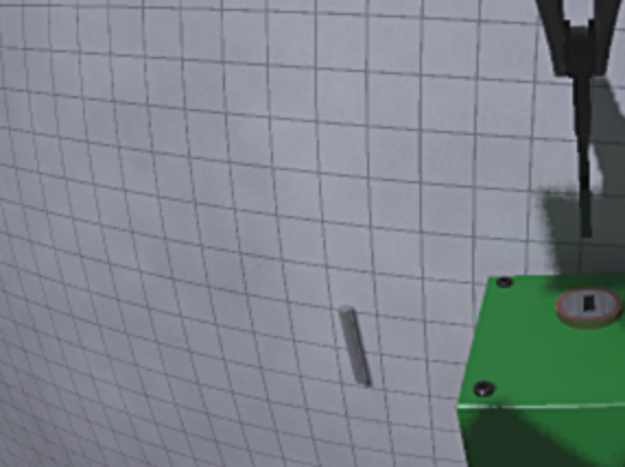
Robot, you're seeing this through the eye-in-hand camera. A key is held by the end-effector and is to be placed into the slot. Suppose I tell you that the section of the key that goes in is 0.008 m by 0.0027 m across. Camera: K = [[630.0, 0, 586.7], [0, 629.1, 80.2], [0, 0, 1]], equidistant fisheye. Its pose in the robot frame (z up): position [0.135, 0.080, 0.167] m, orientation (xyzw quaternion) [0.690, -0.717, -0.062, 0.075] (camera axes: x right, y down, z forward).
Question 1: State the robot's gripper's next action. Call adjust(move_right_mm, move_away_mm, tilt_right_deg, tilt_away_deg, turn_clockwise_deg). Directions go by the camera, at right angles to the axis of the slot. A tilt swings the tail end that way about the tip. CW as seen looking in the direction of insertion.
adjust(0.1, 0.0, 0, 0, 0)
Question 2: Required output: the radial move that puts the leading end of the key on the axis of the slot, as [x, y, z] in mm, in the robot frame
[0.0, -0.1, 0.0]
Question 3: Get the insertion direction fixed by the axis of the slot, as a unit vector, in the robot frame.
[-1.00, 0.01, 0.00]
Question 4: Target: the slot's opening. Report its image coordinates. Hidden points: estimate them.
(589, 303)
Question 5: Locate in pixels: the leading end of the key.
(586, 235)
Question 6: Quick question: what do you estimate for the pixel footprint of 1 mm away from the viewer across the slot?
2.0
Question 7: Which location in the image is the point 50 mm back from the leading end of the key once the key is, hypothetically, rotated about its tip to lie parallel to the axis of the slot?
(579, 33)
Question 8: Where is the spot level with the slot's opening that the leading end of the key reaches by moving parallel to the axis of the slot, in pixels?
(588, 303)
